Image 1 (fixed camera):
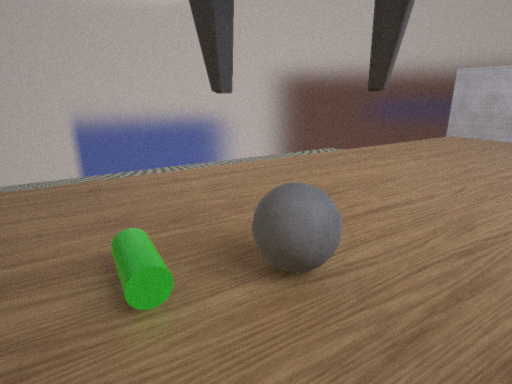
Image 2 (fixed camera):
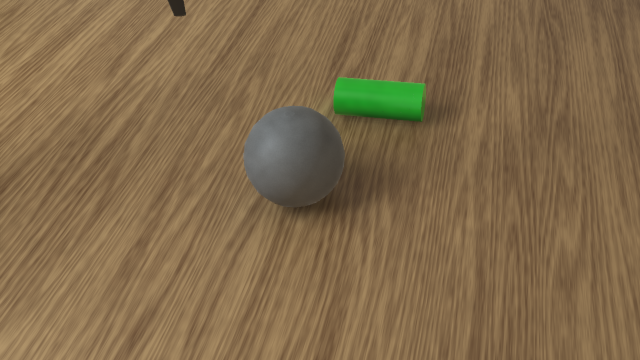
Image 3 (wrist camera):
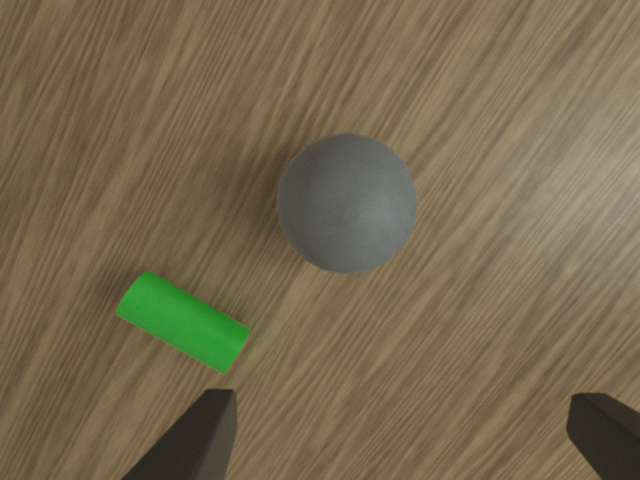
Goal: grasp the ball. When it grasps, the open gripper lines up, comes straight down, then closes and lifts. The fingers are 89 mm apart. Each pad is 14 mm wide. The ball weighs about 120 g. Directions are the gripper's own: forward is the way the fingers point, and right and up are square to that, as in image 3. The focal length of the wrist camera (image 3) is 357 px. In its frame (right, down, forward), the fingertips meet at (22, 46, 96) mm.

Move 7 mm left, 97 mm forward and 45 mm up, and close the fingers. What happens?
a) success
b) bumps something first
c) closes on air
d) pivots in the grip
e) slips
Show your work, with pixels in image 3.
Open fingertips: (263, 201) and (439, 202)
Their height above the table: 43 mm
Way in: clear.
The fingers overlap it by 29 mm from their tips.
Width at the pads: 69 mm
Once gripped, the pads press on it about 10° from head-on.
Weight: about 120 g
Center of mass: (345, 204), 2 mm horizontally from the middle of where it's gripped
The pads can hold that.
Answer: a

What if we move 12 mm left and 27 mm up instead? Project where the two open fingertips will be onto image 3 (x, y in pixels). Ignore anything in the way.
(186, 314) and (540, 317)
